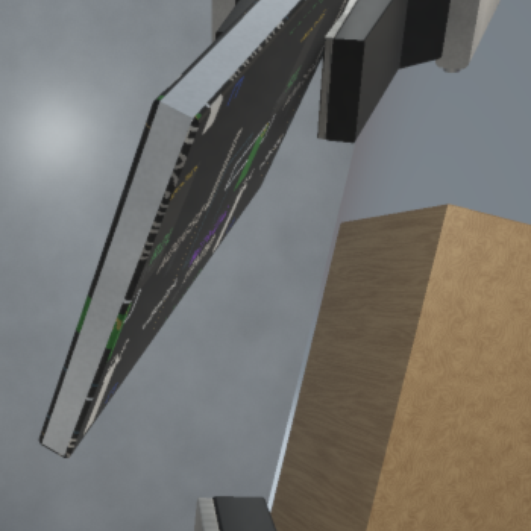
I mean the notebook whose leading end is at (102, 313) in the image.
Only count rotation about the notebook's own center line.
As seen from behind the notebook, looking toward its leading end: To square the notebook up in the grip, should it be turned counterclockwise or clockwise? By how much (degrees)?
21 degrees clockwise

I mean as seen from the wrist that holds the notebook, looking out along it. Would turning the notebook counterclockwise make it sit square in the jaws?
No

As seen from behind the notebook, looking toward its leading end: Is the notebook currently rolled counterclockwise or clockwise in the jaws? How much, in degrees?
21 degrees counterclockwise
